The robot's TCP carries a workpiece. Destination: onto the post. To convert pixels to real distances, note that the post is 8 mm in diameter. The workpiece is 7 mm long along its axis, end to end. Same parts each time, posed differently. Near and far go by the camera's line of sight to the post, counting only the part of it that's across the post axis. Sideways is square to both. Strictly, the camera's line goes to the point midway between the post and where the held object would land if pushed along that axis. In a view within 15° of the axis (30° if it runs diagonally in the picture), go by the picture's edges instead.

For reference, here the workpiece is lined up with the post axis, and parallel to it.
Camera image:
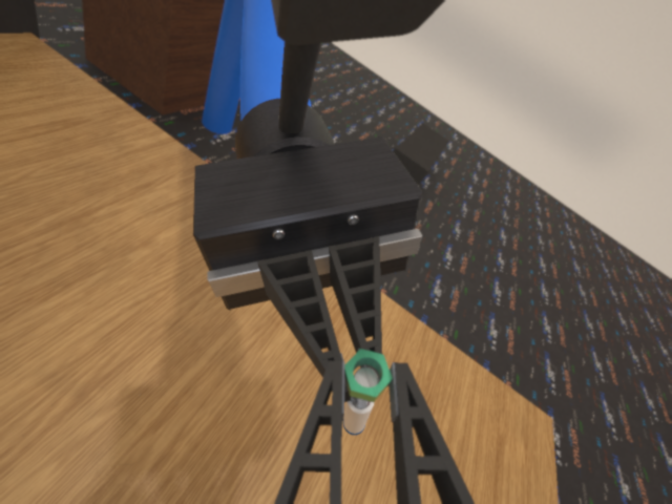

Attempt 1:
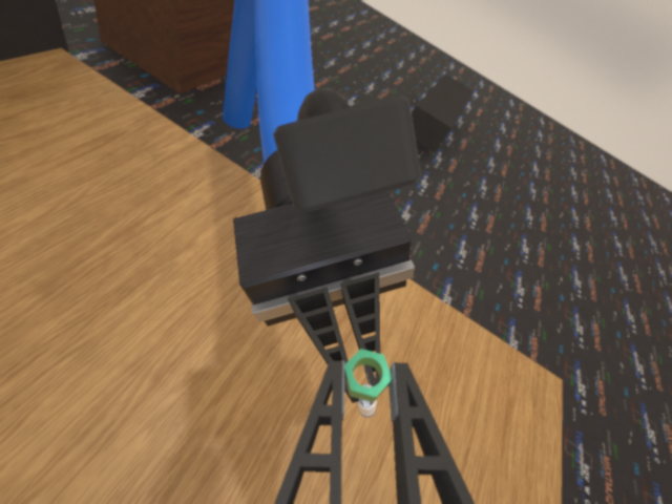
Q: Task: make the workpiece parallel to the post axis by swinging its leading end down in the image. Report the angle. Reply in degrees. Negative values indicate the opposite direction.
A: -6.7
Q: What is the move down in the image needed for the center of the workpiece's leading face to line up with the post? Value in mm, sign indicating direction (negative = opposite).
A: -3.8
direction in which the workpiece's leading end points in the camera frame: [-0.01, 0.60, 0.80]

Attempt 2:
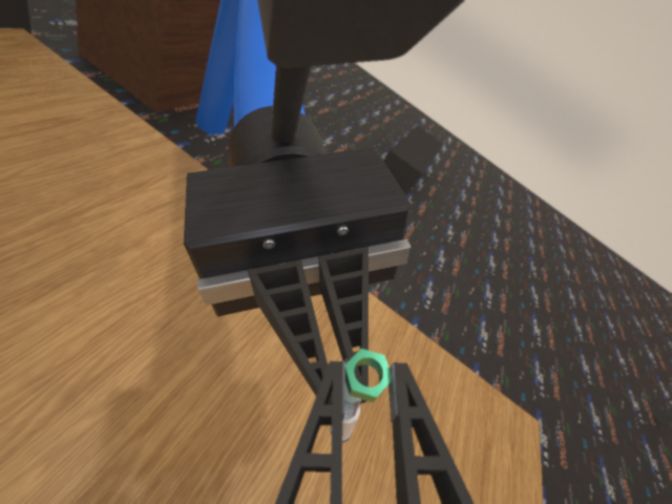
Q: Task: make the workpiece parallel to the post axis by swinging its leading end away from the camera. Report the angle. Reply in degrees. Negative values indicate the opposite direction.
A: 0.9
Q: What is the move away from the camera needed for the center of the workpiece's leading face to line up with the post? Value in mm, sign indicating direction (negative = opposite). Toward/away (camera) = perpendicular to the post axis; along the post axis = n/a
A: -3.6
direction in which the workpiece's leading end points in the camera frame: [-0.08, 0.60, 0.80]

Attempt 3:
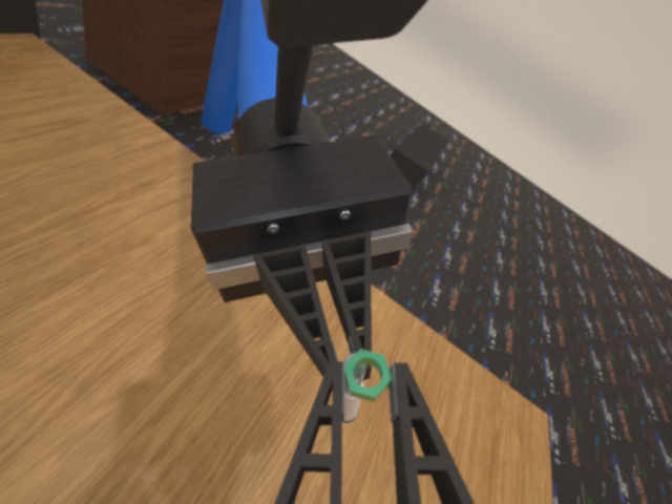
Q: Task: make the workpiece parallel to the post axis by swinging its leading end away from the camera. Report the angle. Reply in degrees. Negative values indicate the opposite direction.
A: -2.0
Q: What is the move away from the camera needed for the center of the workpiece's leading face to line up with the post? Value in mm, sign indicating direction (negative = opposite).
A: 4.7
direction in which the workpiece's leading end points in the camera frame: [0.01, 0.58, 0.82]

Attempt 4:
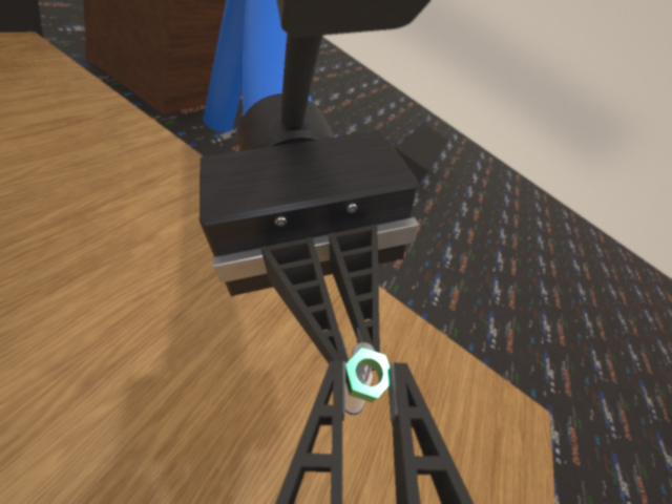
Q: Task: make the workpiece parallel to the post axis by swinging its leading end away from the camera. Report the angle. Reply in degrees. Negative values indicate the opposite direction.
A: 2.3
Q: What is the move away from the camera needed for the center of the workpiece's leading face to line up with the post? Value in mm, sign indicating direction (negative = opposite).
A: 8.8
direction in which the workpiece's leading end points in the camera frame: [-0.15, 0.60, 0.79]

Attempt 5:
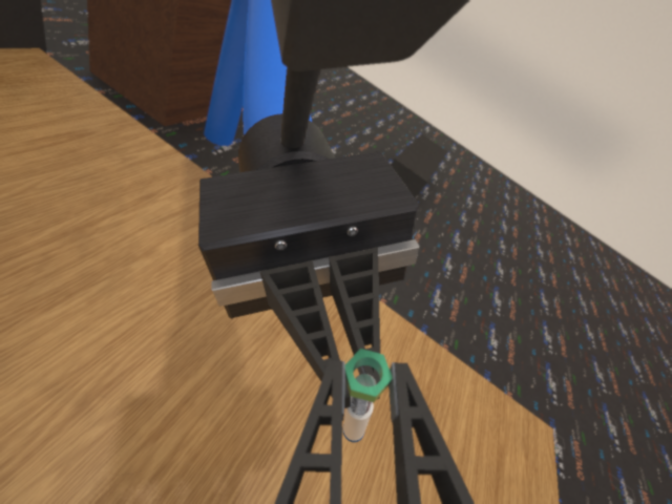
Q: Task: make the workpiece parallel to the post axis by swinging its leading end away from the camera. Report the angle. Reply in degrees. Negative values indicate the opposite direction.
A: 0.0
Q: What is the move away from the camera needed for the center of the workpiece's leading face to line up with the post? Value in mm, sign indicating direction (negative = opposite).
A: -0.1
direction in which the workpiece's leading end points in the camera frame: [-0.01, 0.62, 0.78]

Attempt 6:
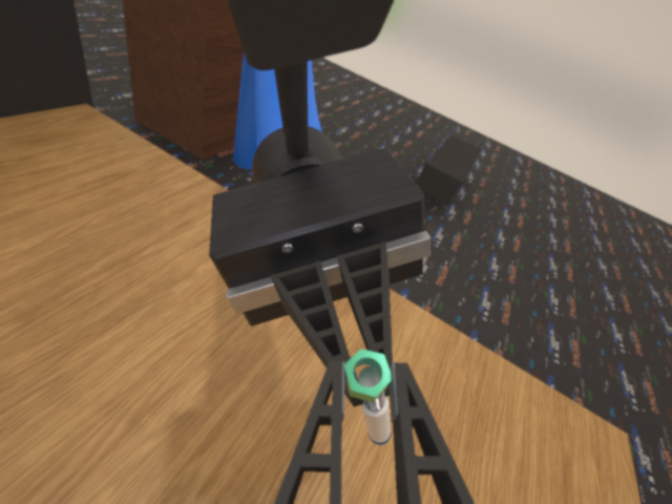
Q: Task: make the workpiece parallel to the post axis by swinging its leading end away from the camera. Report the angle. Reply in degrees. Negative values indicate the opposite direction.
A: -5.0
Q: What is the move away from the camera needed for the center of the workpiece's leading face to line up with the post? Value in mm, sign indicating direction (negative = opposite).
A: 0.6
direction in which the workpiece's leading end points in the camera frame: [-0.01, 0.60, 0.80]

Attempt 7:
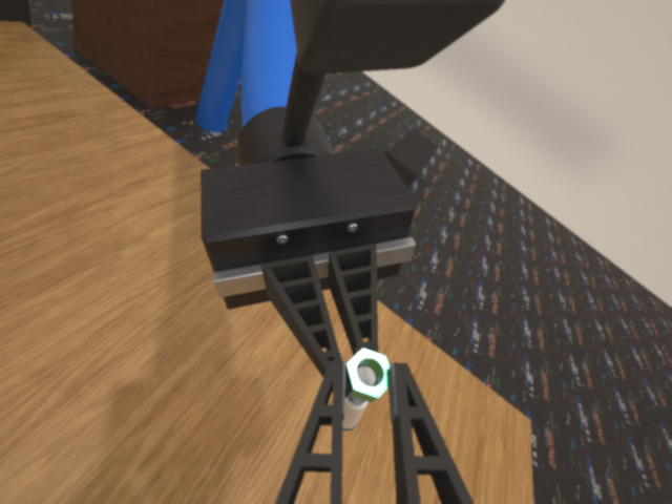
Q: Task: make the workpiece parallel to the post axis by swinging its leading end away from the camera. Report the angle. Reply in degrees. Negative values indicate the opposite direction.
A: 4.3
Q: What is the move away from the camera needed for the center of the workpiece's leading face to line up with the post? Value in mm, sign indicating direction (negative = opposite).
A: 3.9
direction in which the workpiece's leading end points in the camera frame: [-0.22, 0.59, 0.78]
